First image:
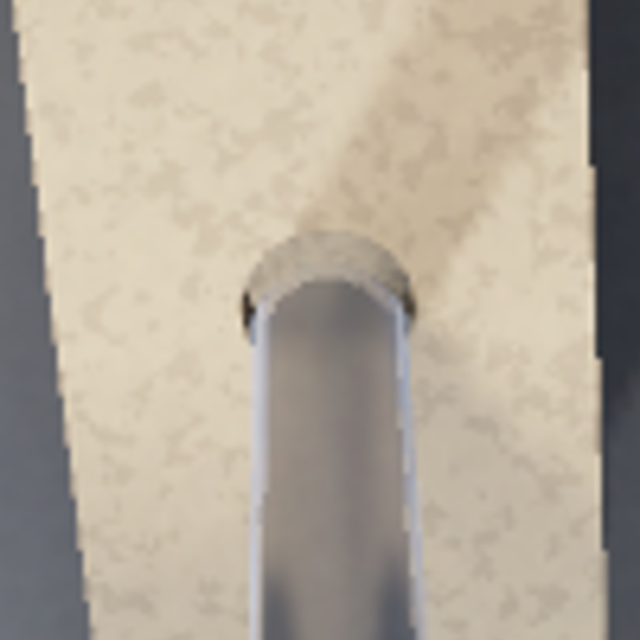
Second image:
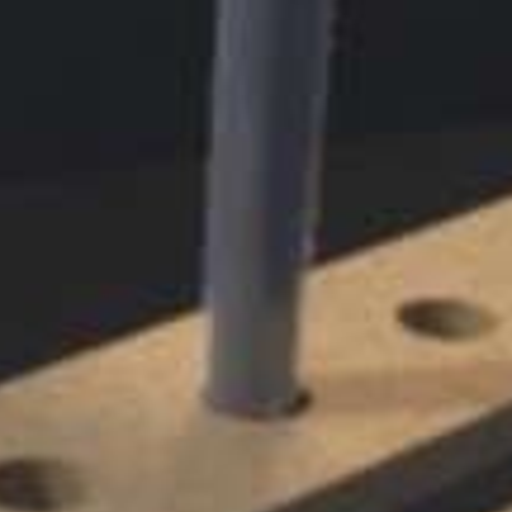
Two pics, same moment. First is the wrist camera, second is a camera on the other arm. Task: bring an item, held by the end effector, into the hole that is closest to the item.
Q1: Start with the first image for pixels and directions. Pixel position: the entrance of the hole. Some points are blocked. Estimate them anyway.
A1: (327, 307)
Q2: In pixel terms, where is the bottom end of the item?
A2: (329, 323)
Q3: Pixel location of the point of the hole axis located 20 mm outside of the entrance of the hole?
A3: (333, 497)
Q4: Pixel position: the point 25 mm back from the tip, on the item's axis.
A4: (336, 568)
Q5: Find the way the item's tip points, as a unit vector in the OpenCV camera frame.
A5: [-0.01, -0.53, 0.85]
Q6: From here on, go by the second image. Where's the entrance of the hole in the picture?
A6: (256, 396)
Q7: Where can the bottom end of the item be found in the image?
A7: (249, 397)
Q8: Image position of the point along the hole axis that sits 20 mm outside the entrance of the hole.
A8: (273, 149)
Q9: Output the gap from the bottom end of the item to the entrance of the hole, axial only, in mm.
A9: 0.1 mm
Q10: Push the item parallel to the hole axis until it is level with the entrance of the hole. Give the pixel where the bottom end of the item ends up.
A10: (249, 399)
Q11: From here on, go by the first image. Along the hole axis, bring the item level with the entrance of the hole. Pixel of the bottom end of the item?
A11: (329, 322)
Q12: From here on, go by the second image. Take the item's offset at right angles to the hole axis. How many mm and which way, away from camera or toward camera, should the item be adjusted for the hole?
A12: 0.7 mm away from the camera.
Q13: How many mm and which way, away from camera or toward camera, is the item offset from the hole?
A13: 0.7 mm toward the camera.
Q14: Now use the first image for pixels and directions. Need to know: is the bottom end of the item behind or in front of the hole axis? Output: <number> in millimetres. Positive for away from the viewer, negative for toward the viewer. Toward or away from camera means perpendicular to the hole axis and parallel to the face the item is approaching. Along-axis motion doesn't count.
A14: 0.9
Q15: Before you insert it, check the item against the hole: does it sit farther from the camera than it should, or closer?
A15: Farther
